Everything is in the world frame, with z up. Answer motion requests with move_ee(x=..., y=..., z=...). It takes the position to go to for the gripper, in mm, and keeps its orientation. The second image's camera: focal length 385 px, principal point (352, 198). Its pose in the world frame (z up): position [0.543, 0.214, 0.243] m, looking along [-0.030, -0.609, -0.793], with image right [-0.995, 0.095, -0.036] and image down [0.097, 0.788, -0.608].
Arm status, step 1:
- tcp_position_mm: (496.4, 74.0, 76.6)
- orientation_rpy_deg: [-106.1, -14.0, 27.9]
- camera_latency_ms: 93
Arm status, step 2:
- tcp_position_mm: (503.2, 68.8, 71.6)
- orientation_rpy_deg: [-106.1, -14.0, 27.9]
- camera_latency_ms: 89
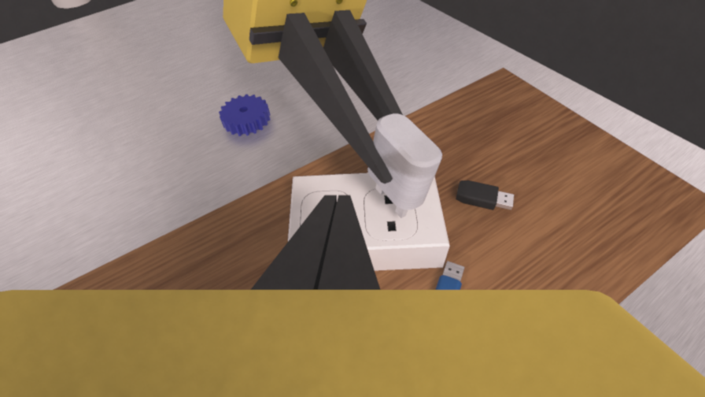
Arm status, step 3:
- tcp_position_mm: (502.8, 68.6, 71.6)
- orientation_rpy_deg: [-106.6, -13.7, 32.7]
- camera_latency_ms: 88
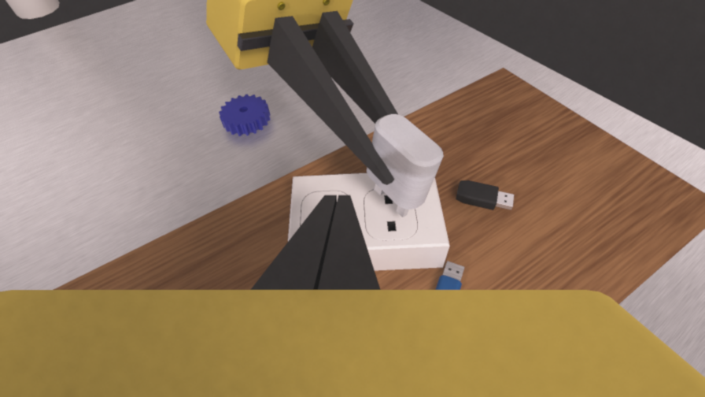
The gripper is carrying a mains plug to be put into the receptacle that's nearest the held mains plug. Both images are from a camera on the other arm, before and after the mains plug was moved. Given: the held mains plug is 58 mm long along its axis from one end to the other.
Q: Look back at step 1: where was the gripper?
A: (496.4, 74.0, 76.6)

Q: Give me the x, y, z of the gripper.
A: (502.8, 68.6, 71.6)

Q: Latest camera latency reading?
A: 88 ms
